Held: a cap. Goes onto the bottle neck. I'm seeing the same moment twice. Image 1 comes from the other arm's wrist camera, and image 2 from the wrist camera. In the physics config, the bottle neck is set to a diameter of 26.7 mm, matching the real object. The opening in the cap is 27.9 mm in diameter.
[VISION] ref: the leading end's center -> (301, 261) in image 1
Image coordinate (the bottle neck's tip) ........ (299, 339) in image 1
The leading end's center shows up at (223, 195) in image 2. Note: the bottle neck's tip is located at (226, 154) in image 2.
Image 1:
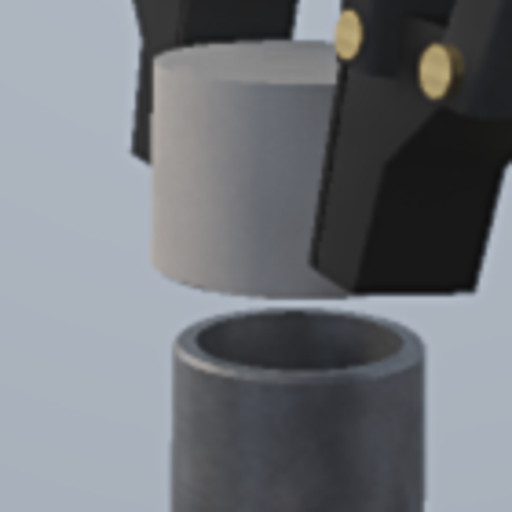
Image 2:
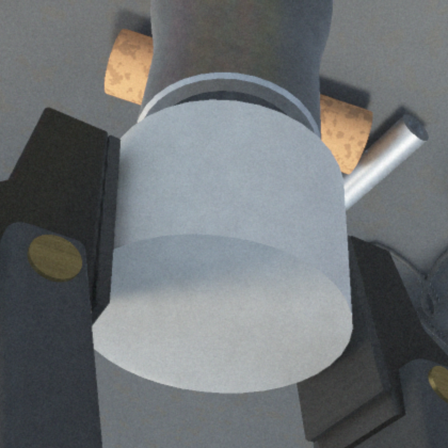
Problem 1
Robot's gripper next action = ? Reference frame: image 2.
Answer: It's lined up and straight, so slide it straight on.
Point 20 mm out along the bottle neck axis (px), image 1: (302, 147)
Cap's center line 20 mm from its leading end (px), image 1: (303, 69)
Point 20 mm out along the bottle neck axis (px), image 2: (215, 264)
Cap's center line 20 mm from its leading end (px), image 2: (210, 319)
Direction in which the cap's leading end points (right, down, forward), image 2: [0.09, -0.77, 0.63]
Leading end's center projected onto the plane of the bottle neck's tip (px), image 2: (227, 154)
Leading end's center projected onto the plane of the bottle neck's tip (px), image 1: (300, 340)
